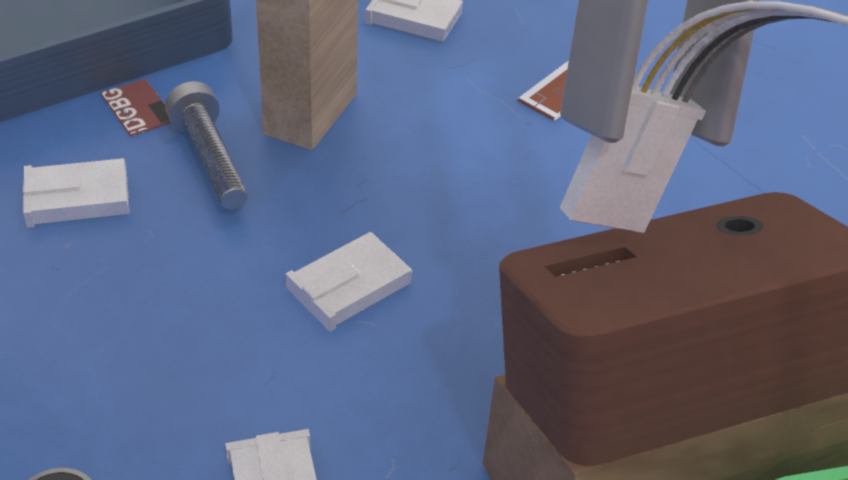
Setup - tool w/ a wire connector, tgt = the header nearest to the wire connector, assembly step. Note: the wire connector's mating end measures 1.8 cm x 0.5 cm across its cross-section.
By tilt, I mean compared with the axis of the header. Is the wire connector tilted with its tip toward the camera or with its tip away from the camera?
It's tilted 4° with its tip toward the camera.
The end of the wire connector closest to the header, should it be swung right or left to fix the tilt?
It should be swung right.
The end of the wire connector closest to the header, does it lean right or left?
It leans left.
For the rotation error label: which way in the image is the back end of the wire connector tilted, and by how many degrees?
Right, 24°
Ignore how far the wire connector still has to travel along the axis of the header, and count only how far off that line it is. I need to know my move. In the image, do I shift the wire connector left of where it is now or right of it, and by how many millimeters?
Left of it, 2.3 mm
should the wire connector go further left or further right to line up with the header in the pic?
further left
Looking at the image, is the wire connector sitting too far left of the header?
No
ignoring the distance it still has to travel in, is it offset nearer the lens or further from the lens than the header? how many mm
further from the lens, 1.2 mm
